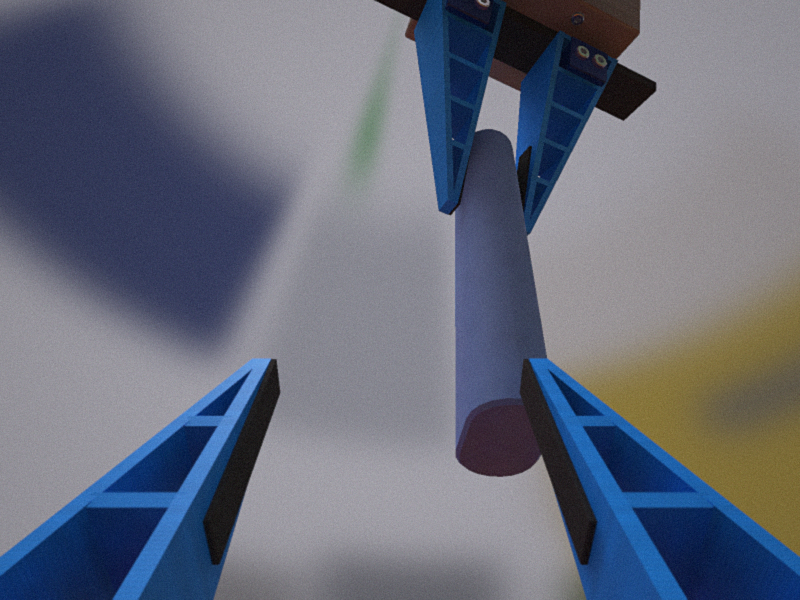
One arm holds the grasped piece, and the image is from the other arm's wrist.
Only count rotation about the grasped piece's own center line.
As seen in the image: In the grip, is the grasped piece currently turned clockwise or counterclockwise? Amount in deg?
17 degrees counterclockwise
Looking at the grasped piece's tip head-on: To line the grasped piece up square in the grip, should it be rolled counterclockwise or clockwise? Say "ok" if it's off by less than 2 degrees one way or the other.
clockwise
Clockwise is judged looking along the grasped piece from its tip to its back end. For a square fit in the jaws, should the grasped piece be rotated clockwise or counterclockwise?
clockwise
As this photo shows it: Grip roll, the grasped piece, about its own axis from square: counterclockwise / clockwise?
counterclockwise
